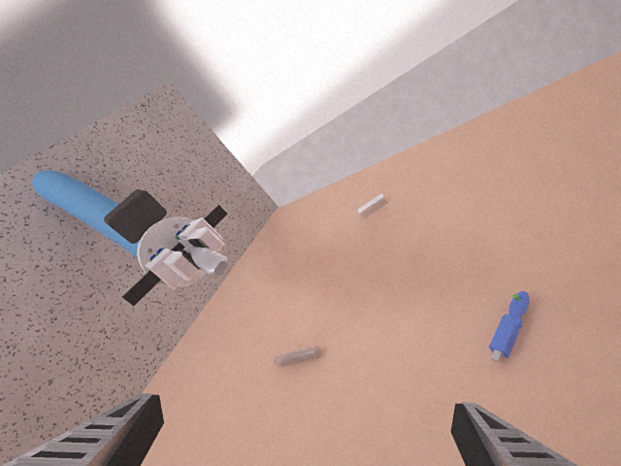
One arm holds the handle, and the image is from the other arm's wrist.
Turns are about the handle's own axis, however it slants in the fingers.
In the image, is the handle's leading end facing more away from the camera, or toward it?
Toward

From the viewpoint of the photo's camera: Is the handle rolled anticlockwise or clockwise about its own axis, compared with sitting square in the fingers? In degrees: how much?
Anticlockwise, 9°
